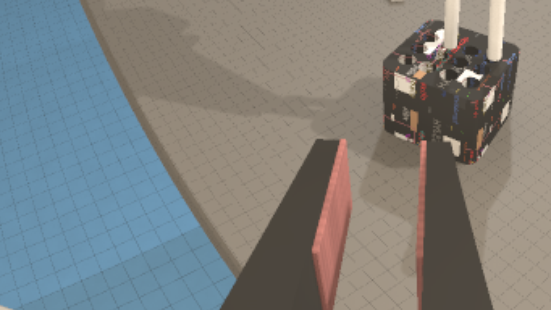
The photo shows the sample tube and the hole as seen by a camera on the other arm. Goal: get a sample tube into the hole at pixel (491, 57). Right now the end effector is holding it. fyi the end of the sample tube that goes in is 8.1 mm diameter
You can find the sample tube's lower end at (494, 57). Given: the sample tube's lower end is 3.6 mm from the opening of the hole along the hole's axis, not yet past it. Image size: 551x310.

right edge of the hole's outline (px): (499, 58)
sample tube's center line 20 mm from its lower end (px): (496, 25)
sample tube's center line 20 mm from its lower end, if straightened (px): (497, 28)
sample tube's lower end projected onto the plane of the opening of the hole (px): (493, 63)
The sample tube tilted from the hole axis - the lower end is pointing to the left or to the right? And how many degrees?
2° right
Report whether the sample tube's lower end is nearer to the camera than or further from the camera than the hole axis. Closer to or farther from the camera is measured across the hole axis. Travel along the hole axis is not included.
nearer
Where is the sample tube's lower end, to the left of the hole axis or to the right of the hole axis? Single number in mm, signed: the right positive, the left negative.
1.7
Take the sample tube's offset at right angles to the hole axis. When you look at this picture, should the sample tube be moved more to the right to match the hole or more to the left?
left
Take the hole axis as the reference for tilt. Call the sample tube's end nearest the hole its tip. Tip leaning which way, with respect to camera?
Toward the camera.
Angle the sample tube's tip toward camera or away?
away
